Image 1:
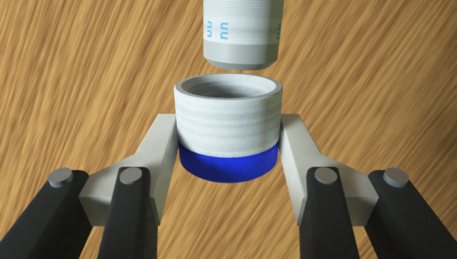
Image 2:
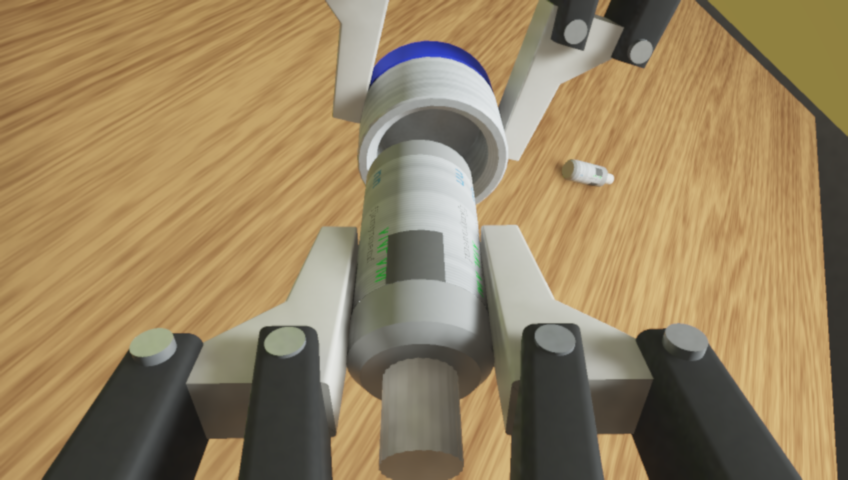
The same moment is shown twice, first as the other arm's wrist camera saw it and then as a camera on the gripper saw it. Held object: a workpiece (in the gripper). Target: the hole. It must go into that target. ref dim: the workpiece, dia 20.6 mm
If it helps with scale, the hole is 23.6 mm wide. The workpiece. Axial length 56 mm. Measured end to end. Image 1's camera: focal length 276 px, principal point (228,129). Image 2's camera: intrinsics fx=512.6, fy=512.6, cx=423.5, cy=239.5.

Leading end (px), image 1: (240,64)
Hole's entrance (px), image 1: (228,84)
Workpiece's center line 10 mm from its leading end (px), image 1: (242,26)
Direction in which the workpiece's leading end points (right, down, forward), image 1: [-0.04, 0.91, 0.41]
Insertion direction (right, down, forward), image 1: [0.00, 0.92, 0.40]
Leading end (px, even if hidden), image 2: (418,178)
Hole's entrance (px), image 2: (433,163)
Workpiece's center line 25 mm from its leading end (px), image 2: (419,272)
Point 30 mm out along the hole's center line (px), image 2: (443,274)
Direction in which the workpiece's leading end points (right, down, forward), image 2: [-0.01, -0.70, 0.71]
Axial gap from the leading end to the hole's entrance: 6 mm
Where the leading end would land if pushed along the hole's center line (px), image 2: (417,160)
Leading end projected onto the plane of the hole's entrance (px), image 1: (239,84)

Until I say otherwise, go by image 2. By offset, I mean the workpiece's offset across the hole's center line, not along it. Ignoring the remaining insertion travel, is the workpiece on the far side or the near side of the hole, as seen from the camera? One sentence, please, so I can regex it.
It is on the near side.

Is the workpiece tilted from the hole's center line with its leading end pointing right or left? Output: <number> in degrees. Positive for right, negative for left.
+1.8

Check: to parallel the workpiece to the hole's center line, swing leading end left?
Yes

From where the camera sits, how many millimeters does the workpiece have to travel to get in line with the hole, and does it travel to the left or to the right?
3 mm, to the right

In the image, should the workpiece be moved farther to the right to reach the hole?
Yes

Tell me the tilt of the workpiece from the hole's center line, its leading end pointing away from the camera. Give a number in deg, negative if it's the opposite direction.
+1.5

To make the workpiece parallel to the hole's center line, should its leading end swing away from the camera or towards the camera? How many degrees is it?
1.5° towards
